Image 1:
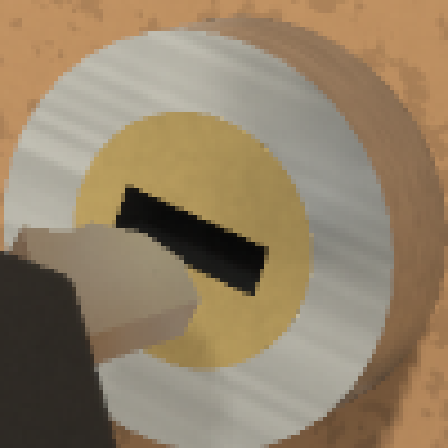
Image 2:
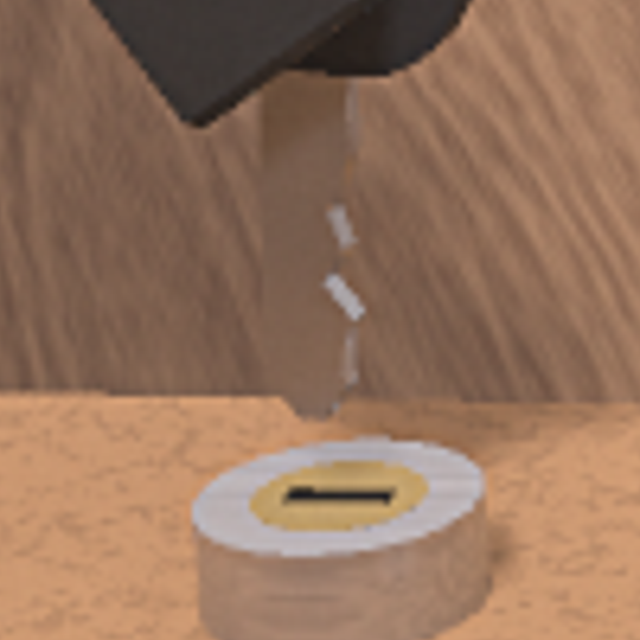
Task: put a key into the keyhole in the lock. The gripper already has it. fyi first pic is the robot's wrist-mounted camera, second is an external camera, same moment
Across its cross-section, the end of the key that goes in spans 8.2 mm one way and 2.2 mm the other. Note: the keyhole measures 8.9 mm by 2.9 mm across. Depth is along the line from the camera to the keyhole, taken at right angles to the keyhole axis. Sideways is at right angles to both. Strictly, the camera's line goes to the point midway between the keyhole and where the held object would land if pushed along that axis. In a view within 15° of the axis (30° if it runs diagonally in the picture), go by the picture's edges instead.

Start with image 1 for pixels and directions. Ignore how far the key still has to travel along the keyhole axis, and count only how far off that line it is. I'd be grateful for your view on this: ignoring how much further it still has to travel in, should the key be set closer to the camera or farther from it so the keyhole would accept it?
farther
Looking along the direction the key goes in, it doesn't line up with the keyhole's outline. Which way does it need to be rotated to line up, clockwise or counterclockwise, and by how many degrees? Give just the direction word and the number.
counterclockwise 9
